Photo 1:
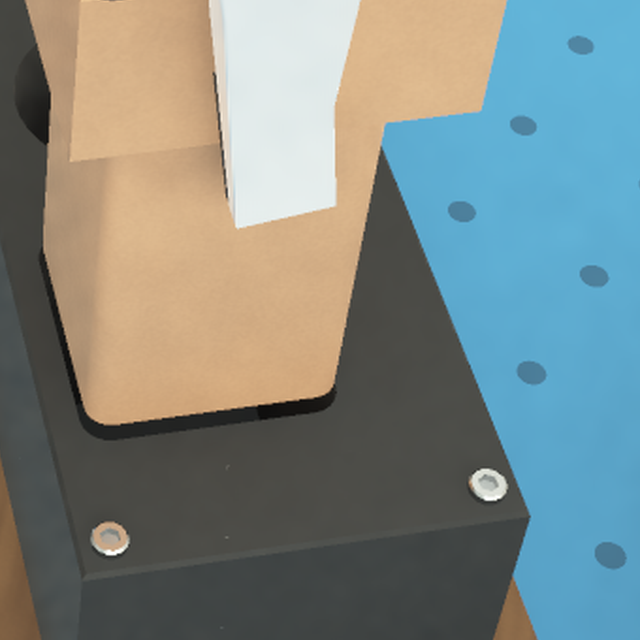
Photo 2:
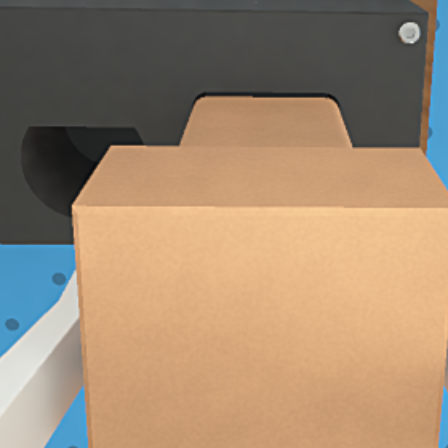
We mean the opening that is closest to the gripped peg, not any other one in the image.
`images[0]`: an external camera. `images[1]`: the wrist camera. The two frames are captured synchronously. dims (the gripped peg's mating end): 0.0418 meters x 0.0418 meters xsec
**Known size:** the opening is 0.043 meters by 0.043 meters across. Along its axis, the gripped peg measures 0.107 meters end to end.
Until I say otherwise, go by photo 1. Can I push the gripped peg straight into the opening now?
Yes. It's lined up and straight, so guide it straight in.

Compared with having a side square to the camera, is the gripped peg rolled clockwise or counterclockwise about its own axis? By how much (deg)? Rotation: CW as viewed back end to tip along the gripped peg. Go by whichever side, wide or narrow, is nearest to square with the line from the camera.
19° counterclockwise
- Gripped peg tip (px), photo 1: (185, 309)
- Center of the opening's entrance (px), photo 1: (183, 322)
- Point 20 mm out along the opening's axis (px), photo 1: (193, 245)
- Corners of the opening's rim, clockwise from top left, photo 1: (33, 240), (273, 209), (343, 408), (85, 444)
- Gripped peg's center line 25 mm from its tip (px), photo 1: (196, 212)
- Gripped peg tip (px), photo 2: (265, 166)
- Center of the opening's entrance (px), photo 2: (265, 163)
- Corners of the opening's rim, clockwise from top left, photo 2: (191, 91), (340, 93), (335, 230), (194, 229)
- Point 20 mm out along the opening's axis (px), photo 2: (265, 186)
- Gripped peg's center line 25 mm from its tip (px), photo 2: (265, 197)
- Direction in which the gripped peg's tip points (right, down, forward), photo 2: [-0.03, -0.29, 0.96]
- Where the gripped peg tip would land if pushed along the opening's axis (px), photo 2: (265, 163)
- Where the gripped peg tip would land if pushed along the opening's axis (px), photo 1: (183, 321)
